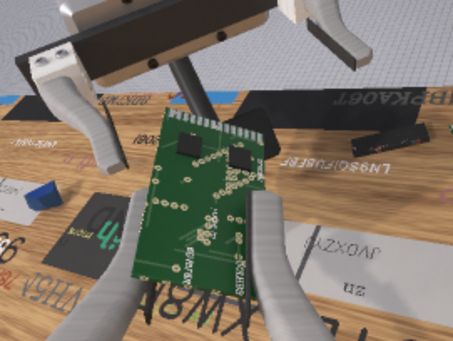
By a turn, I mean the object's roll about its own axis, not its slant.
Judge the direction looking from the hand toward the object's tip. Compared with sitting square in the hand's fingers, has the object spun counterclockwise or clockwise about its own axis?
Clockwise
